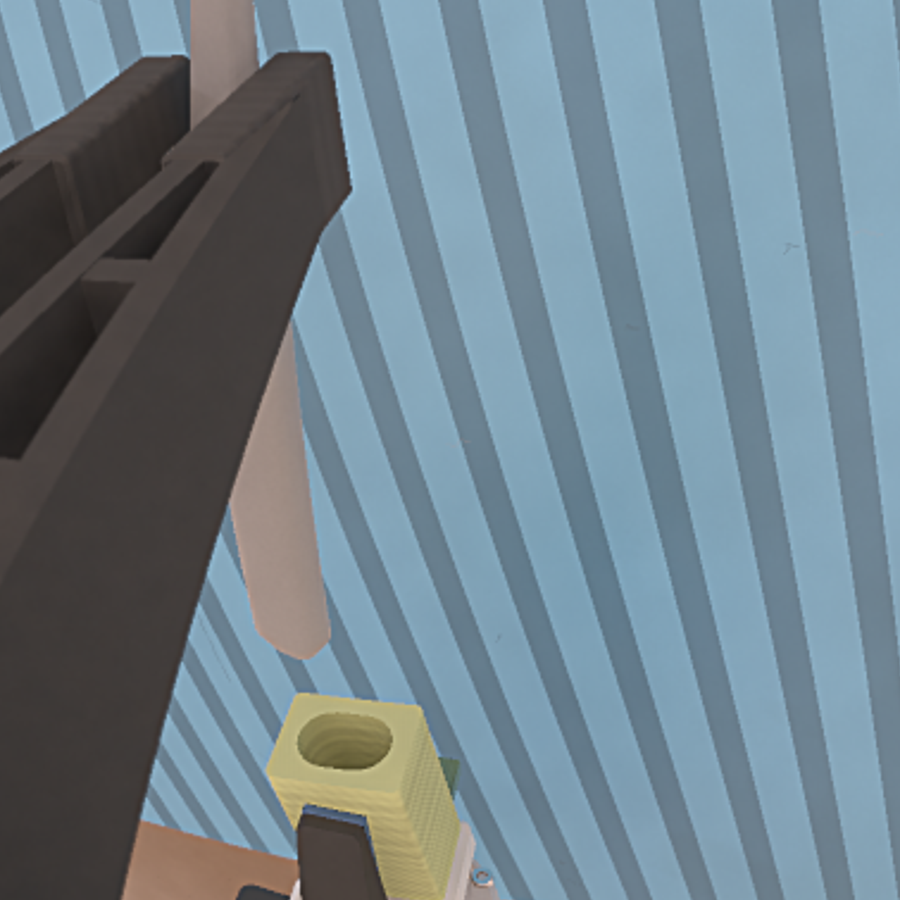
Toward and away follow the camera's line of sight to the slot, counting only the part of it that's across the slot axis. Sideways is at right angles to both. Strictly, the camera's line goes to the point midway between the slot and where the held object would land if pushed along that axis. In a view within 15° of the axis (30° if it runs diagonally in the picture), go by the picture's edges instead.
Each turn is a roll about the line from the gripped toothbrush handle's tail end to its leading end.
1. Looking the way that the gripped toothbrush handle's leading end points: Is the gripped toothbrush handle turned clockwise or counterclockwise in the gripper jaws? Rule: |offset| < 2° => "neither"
clockwise

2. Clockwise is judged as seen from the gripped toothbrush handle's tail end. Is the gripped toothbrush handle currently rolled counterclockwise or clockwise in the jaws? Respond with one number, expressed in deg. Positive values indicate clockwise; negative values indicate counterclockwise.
+13.7
